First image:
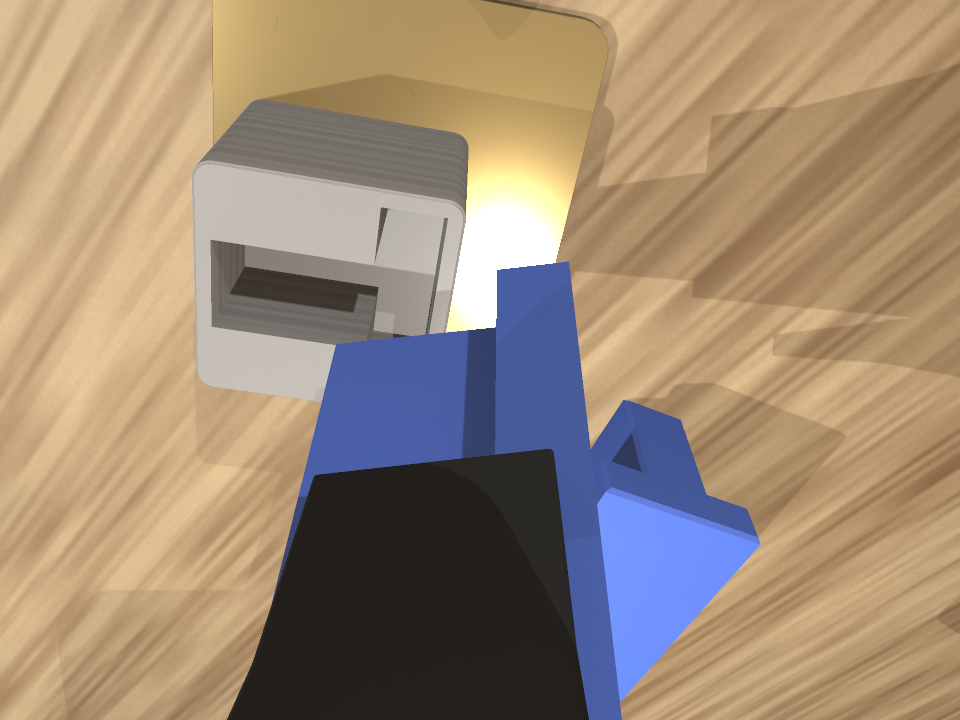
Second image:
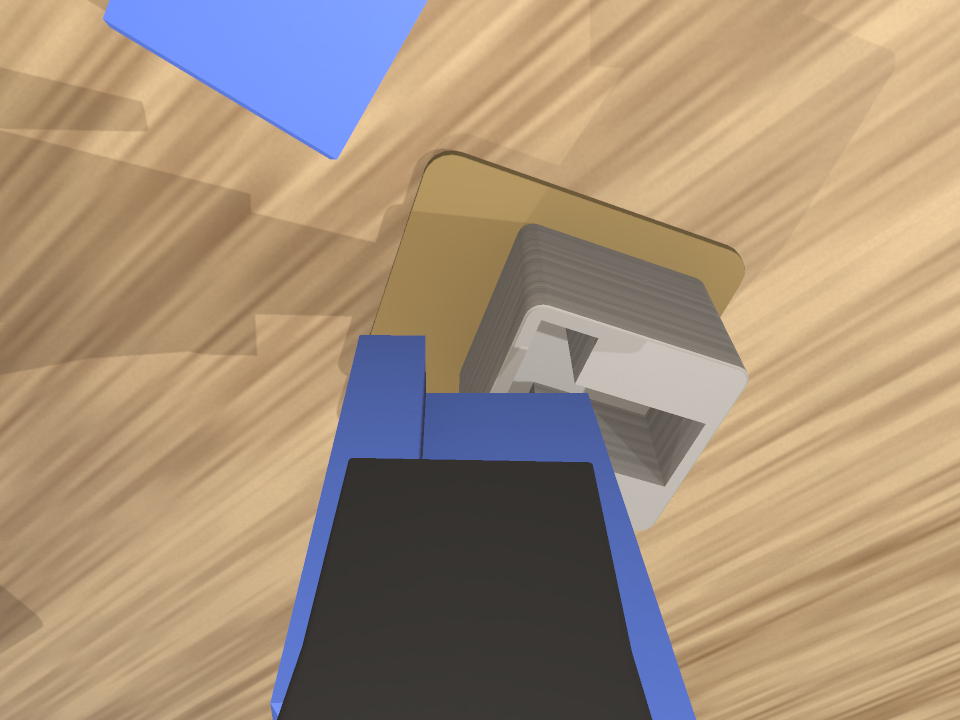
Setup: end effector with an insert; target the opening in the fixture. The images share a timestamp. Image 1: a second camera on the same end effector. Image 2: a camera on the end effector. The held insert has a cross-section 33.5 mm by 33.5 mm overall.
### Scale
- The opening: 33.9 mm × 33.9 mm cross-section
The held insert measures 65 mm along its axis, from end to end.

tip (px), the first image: (461, 367)
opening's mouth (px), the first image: (322, 301)
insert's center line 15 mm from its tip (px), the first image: (457, 442)
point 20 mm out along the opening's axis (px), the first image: (297, 374)
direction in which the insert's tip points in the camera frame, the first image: [0.03, -0.65, 0.76]
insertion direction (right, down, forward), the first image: [0.01, -0.55, 0.83]
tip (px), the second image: (474, 432)
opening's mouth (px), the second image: (595, 430)
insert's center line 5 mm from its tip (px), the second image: (475, 450)
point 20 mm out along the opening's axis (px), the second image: (611, 512)
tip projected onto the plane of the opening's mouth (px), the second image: (475, 390)
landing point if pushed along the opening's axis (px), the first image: (463, 327)
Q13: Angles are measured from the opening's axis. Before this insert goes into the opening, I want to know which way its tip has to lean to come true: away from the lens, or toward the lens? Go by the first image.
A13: Away from the lens
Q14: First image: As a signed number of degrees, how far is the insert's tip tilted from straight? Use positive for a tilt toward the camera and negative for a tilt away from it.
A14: +7°
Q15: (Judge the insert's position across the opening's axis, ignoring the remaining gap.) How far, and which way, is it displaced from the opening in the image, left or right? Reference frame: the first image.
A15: 22.1 mm right
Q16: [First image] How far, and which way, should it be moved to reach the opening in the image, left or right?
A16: 22.1 mm left
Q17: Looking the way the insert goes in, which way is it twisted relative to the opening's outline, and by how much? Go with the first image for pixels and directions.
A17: Counterclockwise, 19°
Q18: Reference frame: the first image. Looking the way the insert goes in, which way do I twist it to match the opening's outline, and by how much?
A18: Clockwise, 19°
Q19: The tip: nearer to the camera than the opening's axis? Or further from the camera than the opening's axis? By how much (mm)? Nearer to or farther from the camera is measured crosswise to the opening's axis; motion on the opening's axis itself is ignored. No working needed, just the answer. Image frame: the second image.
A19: nearer, 10.5 mm
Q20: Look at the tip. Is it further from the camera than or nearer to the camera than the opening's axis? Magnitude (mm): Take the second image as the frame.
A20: nearer, 10.5 mm
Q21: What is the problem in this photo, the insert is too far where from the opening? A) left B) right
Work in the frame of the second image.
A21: A
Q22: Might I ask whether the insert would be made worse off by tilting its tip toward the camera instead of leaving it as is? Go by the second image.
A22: No
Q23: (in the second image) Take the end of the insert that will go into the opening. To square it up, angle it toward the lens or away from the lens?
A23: Toward the lens
